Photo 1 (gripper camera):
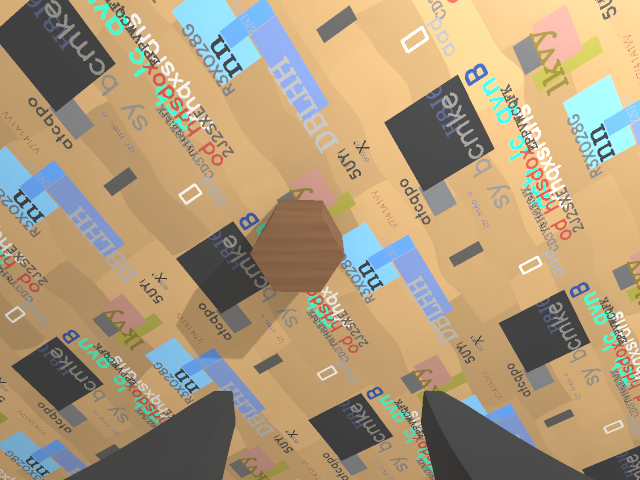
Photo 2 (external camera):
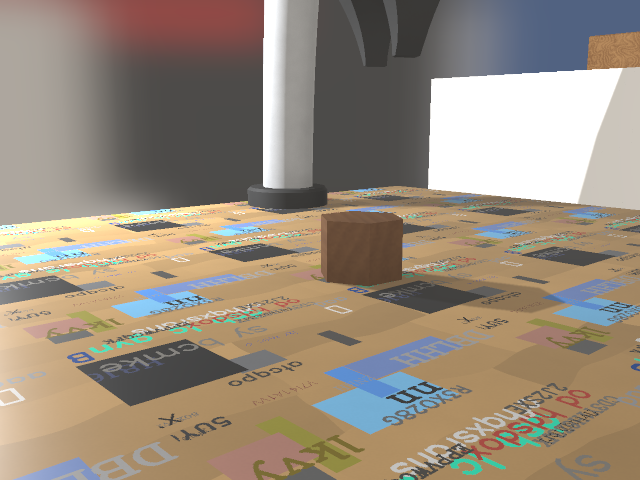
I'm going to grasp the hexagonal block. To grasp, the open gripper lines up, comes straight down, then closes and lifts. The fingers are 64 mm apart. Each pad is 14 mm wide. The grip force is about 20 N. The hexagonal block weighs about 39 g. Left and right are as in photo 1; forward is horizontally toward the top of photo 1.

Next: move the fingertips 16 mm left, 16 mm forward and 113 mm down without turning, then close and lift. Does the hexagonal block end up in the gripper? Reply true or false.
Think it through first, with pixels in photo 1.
Open fingertips: (248, 248) and (354, 247)
Their height above the table: 15 mm
Way in: clear.
The fingers overlap it by 21 mm from their tips.
Width at the pads: 51 mm
Once gripped, the pads press on it head-on.
Weight: about 39 g
Center of mass: (299, 244), 4 mm horizontally from the middle of where it's gripped
The pads can hold that.
Answer: true

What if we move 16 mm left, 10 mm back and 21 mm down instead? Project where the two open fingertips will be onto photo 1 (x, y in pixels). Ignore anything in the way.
(208, 388) and (368, 388)

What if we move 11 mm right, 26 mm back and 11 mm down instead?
(272, 439) and (437, 440)

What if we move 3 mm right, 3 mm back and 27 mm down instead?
(256, 363) and (413, 363)
